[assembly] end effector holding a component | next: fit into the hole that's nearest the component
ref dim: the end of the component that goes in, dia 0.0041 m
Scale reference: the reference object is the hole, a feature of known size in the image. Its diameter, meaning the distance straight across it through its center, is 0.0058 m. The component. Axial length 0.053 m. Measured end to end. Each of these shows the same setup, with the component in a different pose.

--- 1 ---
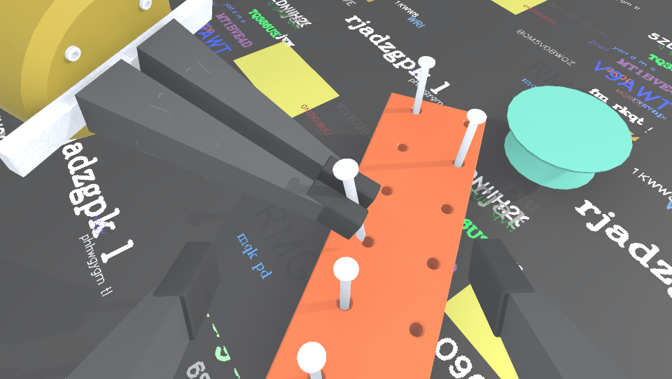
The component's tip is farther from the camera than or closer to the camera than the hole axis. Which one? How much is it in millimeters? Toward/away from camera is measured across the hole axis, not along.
3.1 mm closer
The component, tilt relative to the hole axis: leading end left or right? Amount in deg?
9 degrees right
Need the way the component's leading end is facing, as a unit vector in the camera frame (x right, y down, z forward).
[0.15, 0.59, 0.79]
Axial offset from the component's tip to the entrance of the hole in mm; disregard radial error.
4.9 mm

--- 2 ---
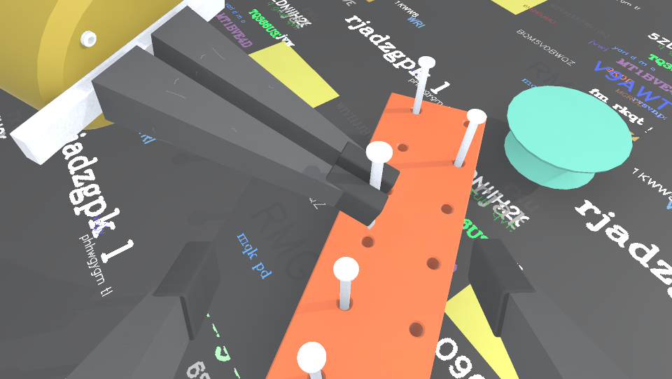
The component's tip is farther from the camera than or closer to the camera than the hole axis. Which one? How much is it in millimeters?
0.0 mm
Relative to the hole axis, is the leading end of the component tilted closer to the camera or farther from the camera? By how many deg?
0 degrees
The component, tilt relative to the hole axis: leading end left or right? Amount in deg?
0 degrees
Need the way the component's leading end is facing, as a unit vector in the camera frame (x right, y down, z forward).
[-0.01, 0.59, 0.81]
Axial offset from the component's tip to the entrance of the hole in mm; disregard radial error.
11.3 mm
